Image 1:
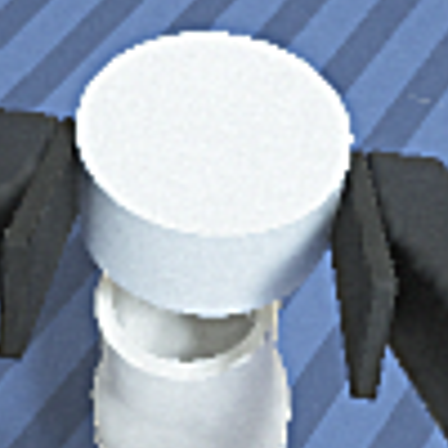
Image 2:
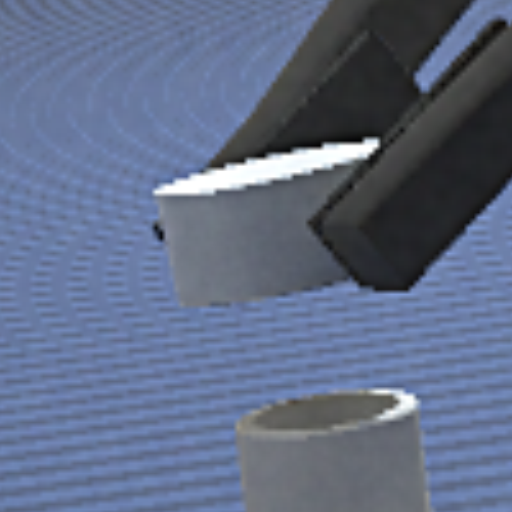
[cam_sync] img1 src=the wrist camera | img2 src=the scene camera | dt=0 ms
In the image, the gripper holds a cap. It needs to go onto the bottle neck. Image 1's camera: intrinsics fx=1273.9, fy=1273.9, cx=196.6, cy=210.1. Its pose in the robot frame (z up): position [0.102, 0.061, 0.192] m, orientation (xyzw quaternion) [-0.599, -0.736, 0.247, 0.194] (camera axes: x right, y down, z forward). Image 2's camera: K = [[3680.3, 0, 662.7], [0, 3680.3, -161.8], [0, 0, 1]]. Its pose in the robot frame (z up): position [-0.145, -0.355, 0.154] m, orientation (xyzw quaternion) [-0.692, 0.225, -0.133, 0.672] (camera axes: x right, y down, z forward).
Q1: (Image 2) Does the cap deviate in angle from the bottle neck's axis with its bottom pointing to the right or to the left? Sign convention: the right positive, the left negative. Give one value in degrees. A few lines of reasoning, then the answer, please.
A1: Bottom at (293, 279)
10 mm back along its center line: (276, 196)
If it were straight, that would be at (282, 195)
The difference has a component of 6.7 px to the left
At about 8.56 px/mm, that's 6.7 / 8.56 = 0.8 mm
Its top leans asin(0.8 / 10) = 5° that way, so its bottom points to the right
So: 5

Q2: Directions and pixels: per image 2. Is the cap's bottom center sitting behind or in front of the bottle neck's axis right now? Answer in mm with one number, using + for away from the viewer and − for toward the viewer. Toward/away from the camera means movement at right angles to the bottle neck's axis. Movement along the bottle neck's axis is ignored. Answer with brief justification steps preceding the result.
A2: Image 2: bottom at (293, 279), bottle neck at (325, 411)
Image 1: bottom at (205, 211), bottle neck at (187, 296)
Let g be the gap along the axis, d the offset away from image 2's camera, and s the offset to the right in image 2
s ≈ -1.8 mm
In image 2 it looks 15.7 mm out along the axis: 0.98 g + 0.2 d = 15.7
In image 1 it looks 2.2 mm across the axis (right is positive): 0.8 d - 0.59 s = 2.2
Solving: g = 15.7 mm, d = 1.4 mm
So: 1.4

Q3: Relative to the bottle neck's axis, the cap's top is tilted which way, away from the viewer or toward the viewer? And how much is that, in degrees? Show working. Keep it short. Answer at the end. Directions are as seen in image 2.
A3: If it were straight, the cap would be seen about 80° from end-on
It's seen about 83° from end-on
Its top leans 83 - 80 = 3° away from the viewer, so its bottom points toward the viewer
So: away, 3 degrees
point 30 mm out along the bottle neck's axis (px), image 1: (182, 131)
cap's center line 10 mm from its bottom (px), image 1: (212, 150)
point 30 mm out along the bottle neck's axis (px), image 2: (294, 159)
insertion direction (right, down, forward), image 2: [0.12, 0.99, 0.06]
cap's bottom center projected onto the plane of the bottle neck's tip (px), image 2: (310, 411)
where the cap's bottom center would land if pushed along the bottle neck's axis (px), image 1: (205, 291)
